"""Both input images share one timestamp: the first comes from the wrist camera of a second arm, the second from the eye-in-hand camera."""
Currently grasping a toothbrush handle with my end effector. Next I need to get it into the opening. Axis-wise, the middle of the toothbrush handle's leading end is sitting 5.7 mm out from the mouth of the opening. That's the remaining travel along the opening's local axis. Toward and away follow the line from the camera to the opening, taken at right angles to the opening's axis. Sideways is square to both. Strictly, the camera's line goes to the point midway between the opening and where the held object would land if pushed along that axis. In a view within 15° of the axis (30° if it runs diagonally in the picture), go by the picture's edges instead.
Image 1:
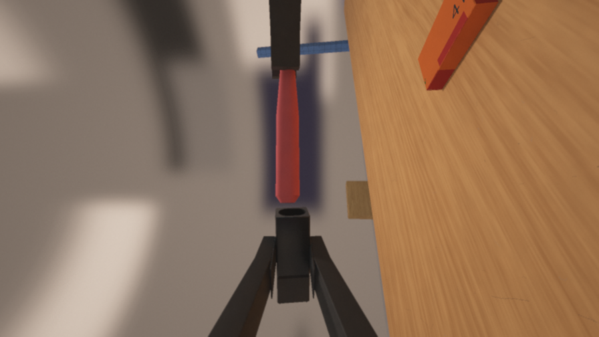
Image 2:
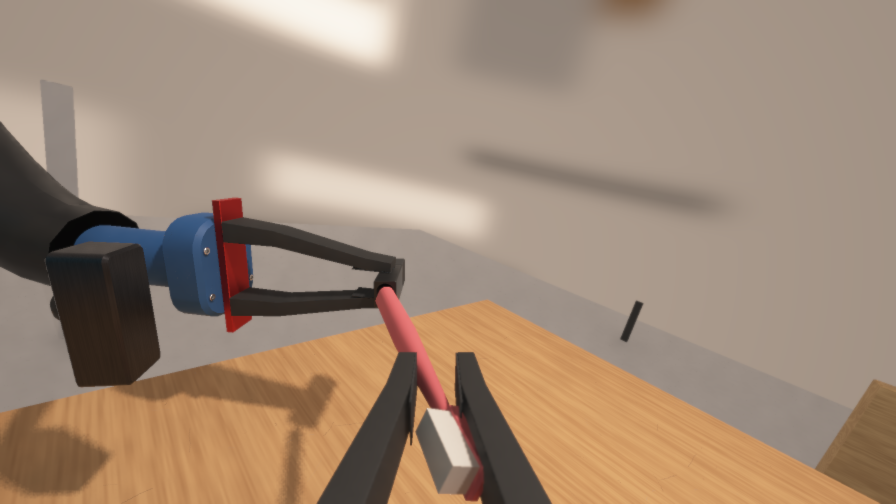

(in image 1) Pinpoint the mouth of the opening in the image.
(292, 211)
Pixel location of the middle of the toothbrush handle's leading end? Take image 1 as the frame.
(287, 202)
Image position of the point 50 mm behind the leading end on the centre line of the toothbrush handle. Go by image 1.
(287, 120)
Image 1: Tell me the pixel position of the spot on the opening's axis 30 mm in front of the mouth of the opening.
(291, 160)
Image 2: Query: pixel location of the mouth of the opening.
(385, 294)
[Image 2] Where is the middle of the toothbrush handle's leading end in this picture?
(383, 294)
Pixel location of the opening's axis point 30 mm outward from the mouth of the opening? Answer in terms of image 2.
(376, 314)
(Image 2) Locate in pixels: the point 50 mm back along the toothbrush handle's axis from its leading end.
(403, 332)
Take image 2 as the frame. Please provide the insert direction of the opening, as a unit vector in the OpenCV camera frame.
[-0.01, -0.27, 0.96]
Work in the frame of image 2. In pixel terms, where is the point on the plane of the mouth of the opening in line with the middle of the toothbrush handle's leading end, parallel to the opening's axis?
(384, 291)
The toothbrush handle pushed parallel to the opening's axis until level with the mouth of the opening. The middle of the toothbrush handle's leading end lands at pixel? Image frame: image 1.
(287, 212)
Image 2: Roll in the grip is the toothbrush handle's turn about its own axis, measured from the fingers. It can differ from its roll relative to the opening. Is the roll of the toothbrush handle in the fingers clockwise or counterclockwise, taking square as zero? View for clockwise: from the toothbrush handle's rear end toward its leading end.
Clockwise
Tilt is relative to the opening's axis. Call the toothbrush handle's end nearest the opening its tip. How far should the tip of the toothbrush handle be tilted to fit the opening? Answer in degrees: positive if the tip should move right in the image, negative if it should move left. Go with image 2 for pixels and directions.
+20°
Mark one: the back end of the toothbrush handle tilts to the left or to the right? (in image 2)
right
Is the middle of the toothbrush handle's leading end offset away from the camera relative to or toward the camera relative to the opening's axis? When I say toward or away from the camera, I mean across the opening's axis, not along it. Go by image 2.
Toward
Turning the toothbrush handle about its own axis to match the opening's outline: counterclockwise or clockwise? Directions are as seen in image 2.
Counterclockwise
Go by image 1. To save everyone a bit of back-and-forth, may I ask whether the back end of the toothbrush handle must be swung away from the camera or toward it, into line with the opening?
Toward
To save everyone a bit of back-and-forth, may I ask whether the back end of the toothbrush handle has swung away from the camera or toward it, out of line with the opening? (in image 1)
Away
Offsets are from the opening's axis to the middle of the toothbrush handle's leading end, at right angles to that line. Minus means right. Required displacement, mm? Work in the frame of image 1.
-3 mm
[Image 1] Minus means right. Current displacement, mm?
3 mm
